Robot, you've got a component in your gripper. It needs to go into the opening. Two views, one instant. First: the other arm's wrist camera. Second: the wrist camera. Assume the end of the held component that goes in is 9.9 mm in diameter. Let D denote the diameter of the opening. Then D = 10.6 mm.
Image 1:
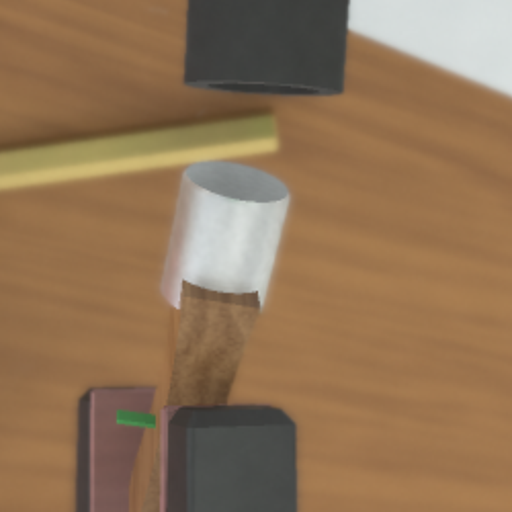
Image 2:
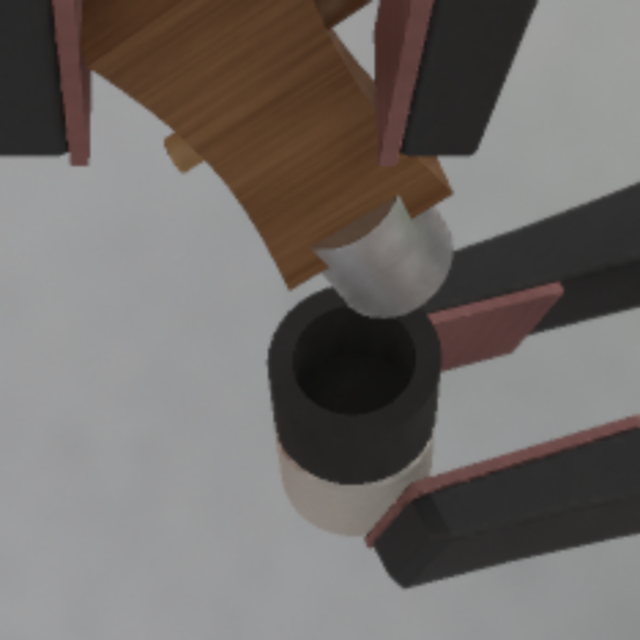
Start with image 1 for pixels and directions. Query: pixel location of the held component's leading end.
(237, 180)
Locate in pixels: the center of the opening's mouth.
(263, 89)
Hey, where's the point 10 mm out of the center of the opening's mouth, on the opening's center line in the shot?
(257, 197)
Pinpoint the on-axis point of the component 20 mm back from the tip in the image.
(195, 369)
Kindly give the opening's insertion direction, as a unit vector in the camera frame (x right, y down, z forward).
[0.06, -0.99, -0.15]
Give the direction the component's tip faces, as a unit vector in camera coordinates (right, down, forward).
[0.21, -0.86, -0.47]
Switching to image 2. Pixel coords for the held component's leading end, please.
(396, 264)
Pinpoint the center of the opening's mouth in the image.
(353, 359)
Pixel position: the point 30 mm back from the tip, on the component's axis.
(231, 44)
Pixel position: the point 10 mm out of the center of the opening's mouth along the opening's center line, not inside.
(352, 299)
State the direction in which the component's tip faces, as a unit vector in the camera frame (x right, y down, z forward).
[0.49, 0.25, 0.83]
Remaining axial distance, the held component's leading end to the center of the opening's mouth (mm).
8.6 mm
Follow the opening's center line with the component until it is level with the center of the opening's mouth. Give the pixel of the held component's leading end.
(394, 317)
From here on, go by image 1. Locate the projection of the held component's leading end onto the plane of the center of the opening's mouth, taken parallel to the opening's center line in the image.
(242, 83)
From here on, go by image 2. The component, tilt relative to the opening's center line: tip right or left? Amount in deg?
right, 21.6 degrees
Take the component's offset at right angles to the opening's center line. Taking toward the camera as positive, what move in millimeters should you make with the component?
3.9 mm
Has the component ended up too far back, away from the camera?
Yes
